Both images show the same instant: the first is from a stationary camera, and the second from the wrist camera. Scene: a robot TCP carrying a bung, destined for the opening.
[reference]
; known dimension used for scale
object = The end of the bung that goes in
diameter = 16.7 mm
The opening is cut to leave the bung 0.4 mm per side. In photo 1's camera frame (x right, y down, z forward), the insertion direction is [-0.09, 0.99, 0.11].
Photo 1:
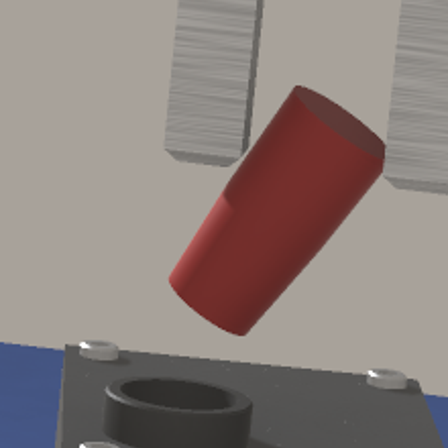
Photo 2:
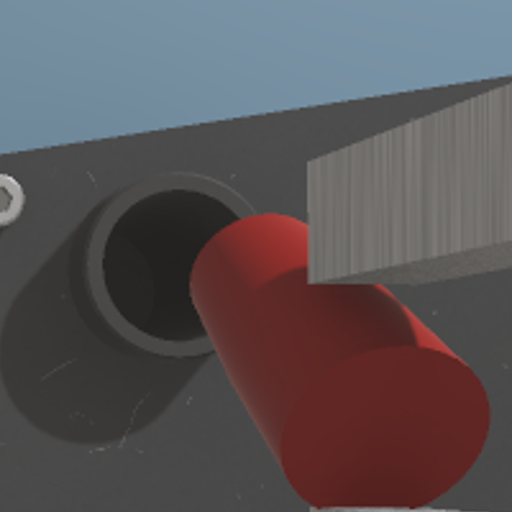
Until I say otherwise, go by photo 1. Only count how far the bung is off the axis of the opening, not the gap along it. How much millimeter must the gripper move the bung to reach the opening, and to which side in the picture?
2.8 mm to the left

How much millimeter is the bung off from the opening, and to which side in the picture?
2.8 mm to the right

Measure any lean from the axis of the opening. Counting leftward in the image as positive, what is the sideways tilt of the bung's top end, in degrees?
-30°

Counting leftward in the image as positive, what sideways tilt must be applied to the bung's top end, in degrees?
30°

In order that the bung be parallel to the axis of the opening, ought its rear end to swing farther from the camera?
Yes

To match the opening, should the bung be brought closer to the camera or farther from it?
Closer

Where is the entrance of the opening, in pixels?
(179, 394)

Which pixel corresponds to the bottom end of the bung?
(207, 305)

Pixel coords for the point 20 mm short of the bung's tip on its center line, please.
(286, 199)

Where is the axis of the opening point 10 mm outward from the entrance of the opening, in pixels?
(186, 327)

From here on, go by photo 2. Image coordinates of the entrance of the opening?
(179, 265)

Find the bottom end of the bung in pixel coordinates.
(258, 275)

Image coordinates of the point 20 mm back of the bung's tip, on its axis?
(326, 361)

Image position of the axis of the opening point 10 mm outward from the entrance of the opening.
(212, 255)

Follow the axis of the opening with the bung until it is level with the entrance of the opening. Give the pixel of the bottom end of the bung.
(212, 286)

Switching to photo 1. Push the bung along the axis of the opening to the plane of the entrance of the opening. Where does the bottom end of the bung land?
(198, 391)
